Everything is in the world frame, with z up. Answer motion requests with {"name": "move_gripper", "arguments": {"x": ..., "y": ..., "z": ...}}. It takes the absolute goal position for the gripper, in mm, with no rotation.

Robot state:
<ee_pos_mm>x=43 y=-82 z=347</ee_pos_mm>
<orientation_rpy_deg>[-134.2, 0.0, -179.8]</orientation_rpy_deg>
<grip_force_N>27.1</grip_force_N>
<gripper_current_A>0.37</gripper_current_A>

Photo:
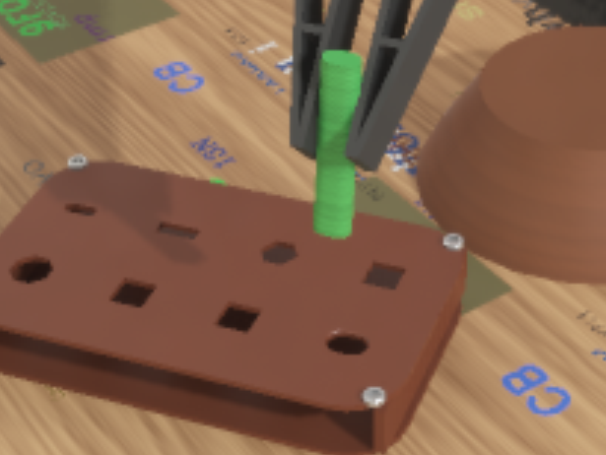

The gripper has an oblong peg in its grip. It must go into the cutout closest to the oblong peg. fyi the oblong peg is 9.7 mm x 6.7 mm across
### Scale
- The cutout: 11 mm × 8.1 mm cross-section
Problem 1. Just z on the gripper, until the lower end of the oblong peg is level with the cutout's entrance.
{"name": "move_gripper", "arguments": {"x": 43, "y": -82, "z": 302}}
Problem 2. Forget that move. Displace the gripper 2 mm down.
{"name": "move_gripper", "arguments": {"x": 43, "y": -82, "z": 345}}
